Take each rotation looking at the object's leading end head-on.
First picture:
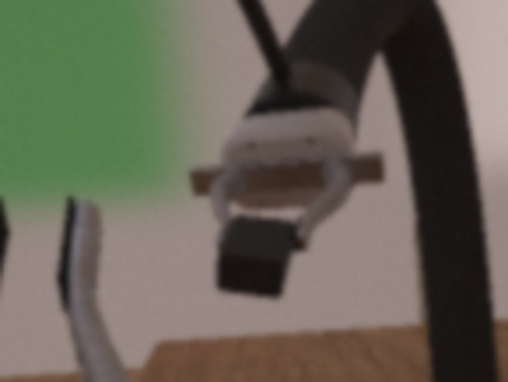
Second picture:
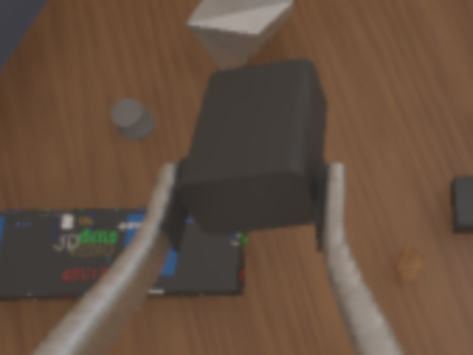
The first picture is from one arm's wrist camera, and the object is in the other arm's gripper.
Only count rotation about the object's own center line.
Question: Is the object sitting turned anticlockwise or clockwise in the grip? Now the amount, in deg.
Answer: 11° clockwise

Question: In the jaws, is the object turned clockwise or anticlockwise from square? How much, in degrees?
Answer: 11° clockwise
